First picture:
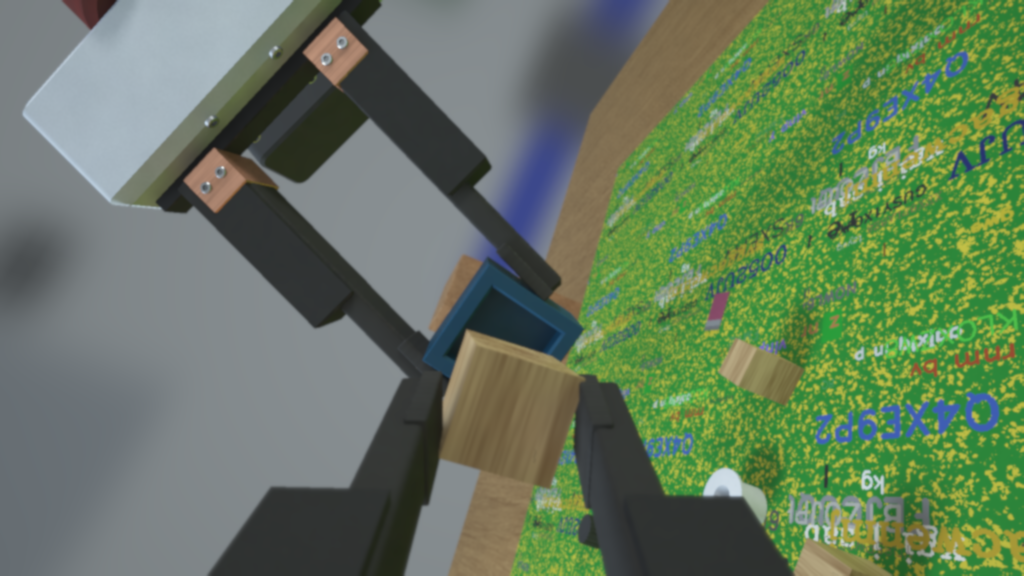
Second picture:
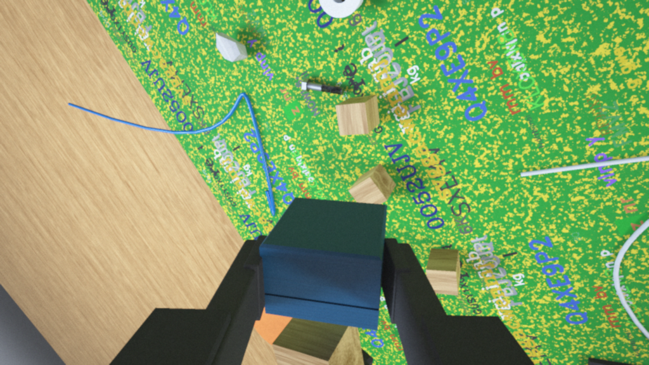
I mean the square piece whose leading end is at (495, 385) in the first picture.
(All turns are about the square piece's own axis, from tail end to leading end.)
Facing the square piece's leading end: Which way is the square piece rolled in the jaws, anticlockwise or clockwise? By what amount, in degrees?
anticlockwise, 17°
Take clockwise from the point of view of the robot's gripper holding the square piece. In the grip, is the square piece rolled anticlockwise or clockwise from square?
clockwise
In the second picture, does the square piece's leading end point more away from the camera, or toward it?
toward
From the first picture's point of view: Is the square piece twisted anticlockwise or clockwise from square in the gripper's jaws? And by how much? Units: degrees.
clockwise, 17°
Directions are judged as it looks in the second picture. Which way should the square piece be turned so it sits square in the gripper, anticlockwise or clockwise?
clockwise
